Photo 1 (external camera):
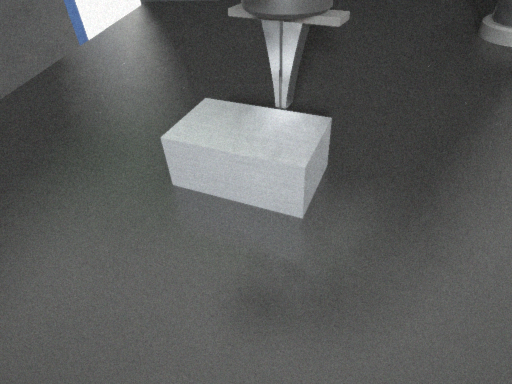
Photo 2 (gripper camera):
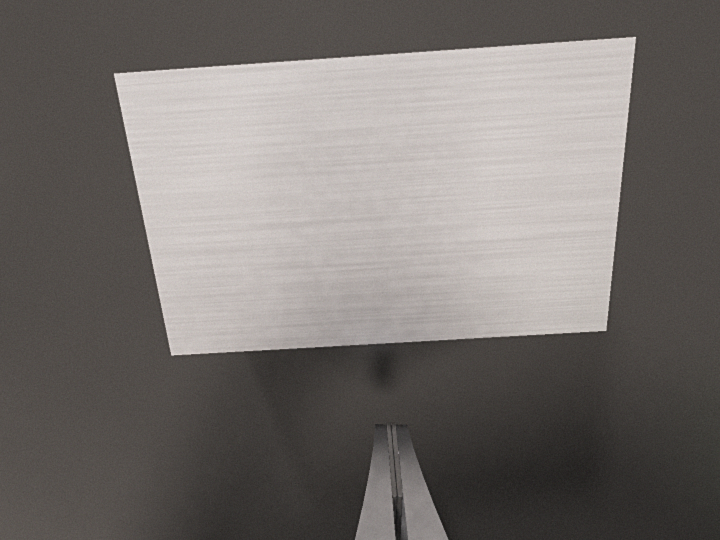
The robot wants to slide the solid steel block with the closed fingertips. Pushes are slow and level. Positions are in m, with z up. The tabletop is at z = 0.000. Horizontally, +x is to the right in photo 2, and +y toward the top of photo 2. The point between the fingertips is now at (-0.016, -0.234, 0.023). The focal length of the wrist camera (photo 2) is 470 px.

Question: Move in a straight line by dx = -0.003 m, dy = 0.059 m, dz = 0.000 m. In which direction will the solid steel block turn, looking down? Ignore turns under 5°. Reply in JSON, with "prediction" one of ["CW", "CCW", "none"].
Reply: {"prediction": "none"}

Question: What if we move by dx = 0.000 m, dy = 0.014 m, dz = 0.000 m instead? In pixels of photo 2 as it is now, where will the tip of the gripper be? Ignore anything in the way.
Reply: (390, 403)

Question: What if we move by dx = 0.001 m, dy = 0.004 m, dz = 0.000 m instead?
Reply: (393, 431)
